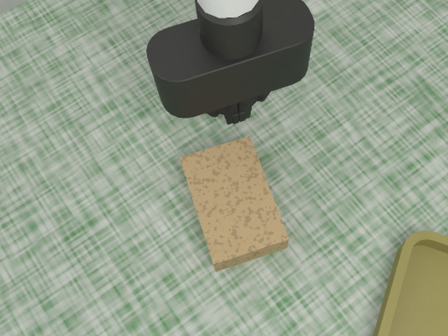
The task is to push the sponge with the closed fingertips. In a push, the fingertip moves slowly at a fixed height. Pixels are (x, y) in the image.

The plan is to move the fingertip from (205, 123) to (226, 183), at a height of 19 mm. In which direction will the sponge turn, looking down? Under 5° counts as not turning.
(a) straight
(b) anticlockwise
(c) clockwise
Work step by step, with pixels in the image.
In the image, it goes mostly down.
The center of mass is at (233, 202).
The push's line passes through the center of mass.
Pushing down, through the center of mass, slides it with almost no turn.
Answer: a
